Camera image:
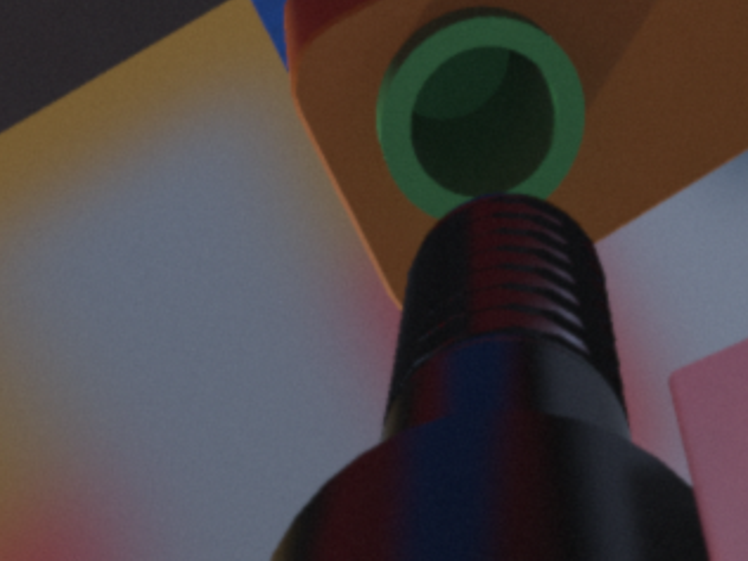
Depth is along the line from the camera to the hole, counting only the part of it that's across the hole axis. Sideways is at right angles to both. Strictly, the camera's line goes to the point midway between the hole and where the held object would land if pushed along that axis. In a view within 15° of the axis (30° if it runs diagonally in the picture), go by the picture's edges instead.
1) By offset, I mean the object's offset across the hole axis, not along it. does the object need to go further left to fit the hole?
no
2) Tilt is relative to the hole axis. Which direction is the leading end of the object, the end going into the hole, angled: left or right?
right
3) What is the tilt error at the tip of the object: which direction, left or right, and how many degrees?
Right, 12°
